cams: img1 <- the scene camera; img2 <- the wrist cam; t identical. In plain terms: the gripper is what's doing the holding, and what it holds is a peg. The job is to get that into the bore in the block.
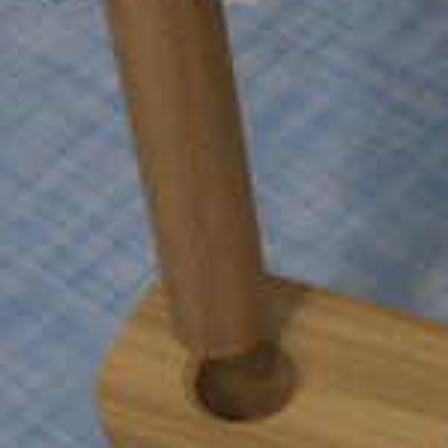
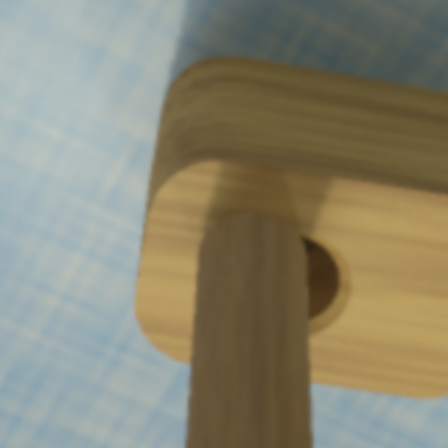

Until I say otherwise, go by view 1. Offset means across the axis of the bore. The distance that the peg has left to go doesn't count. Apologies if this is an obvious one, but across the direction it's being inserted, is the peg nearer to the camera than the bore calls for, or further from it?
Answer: further
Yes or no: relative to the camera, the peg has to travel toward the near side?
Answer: Yes
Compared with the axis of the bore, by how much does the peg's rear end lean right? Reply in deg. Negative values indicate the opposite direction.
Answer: 0
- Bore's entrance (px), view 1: [244, 373]
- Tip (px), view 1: [221, 318]
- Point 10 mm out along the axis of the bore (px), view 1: [236, 324]
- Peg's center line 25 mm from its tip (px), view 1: [197, 189]
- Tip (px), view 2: [251, 258]
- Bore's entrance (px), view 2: [287, 286]
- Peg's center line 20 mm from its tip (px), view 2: [250, 352]
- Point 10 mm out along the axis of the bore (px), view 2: [287, 331]
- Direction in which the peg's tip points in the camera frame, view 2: [-0.04, -0.52, 0.85]
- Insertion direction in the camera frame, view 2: [-0.04, -0.52, 0.85]
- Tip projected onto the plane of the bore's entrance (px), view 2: [252, 245]
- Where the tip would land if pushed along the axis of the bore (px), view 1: [224, 333]
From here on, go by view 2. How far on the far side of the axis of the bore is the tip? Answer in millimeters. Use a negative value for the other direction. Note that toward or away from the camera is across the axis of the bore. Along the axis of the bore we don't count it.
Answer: -5.9
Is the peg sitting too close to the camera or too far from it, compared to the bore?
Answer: Too close
